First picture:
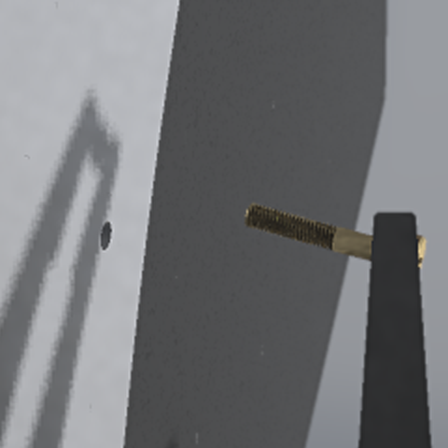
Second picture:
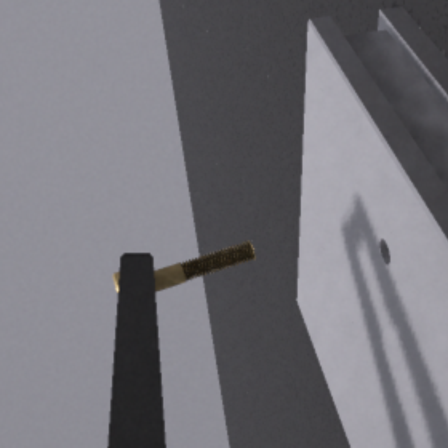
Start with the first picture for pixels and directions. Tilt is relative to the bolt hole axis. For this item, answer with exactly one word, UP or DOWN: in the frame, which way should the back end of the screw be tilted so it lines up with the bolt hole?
UP

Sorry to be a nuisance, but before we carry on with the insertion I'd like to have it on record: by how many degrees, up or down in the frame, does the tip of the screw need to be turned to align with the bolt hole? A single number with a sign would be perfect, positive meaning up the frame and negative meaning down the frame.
-7.9°

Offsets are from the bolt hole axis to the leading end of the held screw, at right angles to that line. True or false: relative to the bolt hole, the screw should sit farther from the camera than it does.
True

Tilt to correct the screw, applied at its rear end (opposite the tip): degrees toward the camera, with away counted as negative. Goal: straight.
-4.9°

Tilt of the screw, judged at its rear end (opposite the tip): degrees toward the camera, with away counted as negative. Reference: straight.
4.9°

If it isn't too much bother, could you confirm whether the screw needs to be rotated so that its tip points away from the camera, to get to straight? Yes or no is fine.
No

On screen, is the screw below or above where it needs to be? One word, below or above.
above

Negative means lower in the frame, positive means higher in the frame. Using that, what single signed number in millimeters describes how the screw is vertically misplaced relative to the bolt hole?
+5 mm

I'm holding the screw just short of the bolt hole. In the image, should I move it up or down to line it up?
down
